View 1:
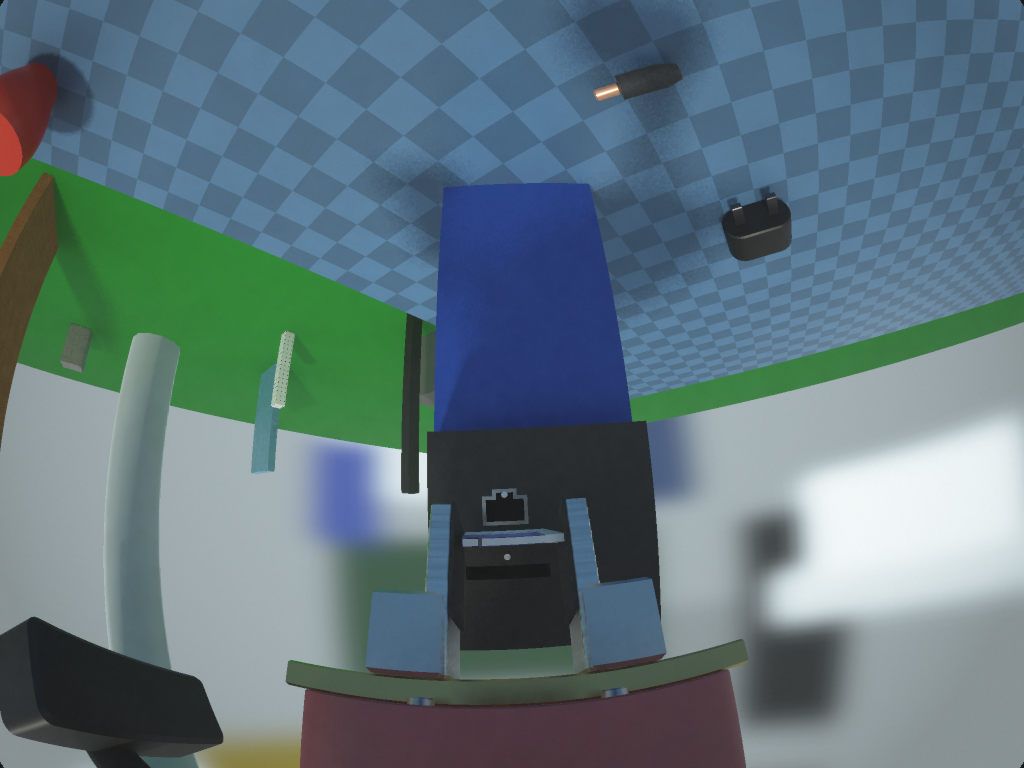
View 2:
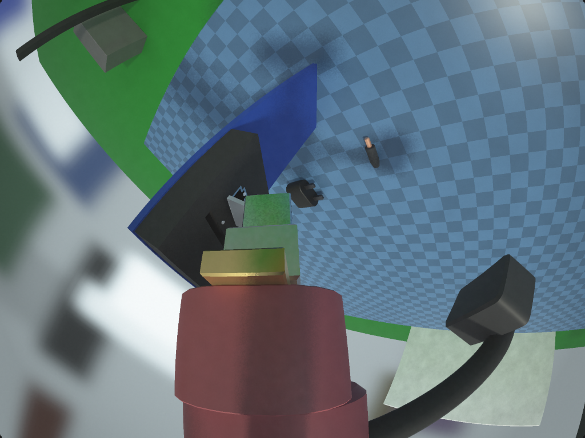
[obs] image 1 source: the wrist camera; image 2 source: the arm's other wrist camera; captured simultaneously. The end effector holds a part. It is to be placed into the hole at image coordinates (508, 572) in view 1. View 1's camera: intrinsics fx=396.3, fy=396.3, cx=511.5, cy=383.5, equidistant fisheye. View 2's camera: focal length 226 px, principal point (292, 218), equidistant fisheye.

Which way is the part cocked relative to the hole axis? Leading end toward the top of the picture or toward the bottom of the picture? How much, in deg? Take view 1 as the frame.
down, 0.6°

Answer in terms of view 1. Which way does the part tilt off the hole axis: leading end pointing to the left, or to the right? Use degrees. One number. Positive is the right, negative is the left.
-4.6

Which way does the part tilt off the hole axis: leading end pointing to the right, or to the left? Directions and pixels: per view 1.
left

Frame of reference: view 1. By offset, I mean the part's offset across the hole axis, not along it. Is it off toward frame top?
Yes

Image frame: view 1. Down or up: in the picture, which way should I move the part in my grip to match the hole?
down

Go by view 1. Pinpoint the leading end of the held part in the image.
(504, 534)

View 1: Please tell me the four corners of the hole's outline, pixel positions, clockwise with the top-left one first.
(465, 566), (549, 562), (550, 576), (466, 580)

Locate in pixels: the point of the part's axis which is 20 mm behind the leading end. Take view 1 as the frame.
(509, 537)

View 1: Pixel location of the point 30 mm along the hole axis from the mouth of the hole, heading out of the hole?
(507, 591)

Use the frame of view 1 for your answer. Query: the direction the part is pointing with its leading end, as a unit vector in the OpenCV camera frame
[-0.08, 0.32, 0.94]

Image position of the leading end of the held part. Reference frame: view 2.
(232, 211)

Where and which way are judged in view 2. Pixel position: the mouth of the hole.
(217, 229)

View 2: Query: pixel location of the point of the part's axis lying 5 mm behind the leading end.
(240, 215)

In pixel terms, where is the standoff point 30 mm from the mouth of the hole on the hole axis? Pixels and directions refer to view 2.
(270, 254)

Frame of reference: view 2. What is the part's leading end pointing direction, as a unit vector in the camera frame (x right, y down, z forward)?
[-0.90, -0.38, 0.22]

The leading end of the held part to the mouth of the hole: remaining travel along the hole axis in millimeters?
1 mm

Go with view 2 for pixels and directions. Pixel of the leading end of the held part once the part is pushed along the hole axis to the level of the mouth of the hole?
(230, 210)

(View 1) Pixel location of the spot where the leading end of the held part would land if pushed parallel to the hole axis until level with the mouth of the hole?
(504, 533)
